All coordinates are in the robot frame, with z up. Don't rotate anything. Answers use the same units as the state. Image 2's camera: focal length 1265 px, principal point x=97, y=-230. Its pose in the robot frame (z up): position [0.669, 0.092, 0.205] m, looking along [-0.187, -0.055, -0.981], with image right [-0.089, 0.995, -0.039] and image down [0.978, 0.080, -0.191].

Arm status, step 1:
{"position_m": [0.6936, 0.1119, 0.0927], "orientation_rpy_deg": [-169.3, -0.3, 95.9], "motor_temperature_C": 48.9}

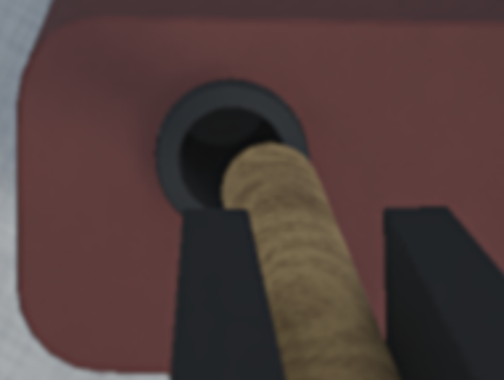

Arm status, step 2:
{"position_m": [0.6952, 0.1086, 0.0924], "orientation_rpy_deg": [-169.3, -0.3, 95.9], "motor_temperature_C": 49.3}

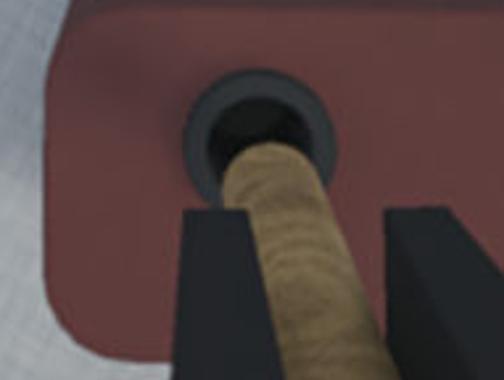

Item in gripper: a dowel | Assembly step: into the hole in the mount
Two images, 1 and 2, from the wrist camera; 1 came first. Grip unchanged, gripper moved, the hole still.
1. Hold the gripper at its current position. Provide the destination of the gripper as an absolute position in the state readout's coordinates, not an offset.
[0.6952, 0.1086, 0.0924]
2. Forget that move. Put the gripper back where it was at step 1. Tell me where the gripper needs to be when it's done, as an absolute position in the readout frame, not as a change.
[0.6936, 0.1119, 0.0927]
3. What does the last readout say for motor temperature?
49.3 C
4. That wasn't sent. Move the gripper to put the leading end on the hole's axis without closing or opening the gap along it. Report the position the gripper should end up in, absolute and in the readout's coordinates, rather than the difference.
[0.6946, 0.1085, 0.0925]
